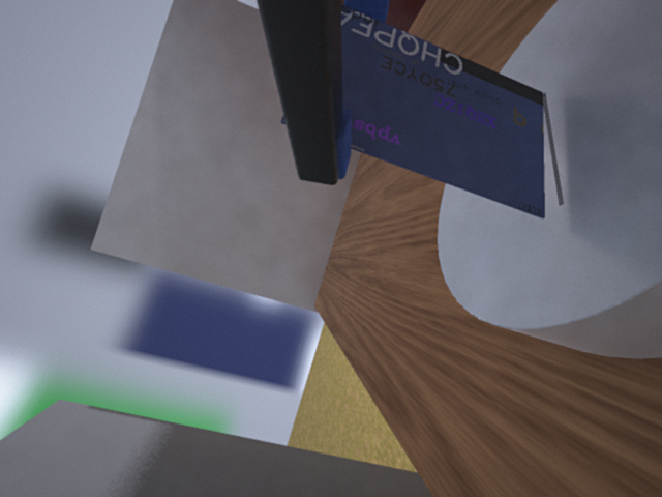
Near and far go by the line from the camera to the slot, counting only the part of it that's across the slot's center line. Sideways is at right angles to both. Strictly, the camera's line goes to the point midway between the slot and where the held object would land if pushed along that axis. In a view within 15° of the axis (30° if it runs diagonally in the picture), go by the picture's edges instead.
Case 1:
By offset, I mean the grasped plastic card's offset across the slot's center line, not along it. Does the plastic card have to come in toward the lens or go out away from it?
out
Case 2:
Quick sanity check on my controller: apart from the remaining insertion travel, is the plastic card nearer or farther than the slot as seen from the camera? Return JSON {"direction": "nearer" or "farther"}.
{"direction": "nearer"}
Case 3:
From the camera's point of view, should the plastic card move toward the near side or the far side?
Toward the far side.
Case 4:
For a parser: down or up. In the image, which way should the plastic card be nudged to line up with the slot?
up
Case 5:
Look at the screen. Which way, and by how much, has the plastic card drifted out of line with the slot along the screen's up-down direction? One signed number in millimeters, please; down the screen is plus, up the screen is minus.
+3 mm
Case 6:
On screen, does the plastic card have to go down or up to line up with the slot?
Up
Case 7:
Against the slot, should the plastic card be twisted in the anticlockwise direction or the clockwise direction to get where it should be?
anticlockwise
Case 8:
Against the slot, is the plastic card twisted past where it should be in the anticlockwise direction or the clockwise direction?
clockwise
